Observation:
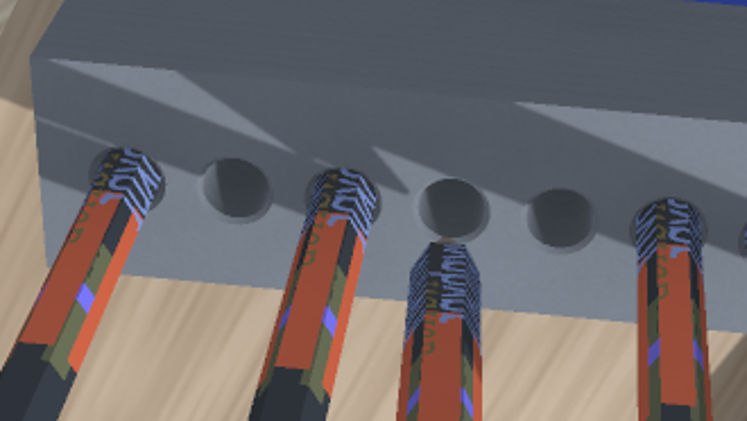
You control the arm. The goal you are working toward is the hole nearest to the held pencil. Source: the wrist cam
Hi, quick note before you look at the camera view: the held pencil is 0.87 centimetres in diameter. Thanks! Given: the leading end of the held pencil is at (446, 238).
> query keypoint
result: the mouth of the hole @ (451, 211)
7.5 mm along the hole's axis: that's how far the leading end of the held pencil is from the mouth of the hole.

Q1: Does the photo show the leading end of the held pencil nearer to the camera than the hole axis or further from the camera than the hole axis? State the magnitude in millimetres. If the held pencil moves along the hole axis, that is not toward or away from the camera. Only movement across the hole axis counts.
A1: 0.2 mm nearer
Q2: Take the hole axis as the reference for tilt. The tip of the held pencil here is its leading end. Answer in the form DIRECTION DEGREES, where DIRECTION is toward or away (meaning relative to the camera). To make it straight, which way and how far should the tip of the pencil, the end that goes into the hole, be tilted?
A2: toward 14
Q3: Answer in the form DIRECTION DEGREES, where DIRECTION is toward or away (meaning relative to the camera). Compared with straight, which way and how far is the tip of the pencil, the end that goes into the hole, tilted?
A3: away 14
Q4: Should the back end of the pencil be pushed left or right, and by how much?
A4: Left, 2°
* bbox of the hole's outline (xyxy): [417, 181, 485, 240]
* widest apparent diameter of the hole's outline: 68 px
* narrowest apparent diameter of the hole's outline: 59 px
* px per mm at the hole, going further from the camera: 6.4
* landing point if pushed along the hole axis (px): (451, 209)
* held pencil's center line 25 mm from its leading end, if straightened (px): (430, 343)
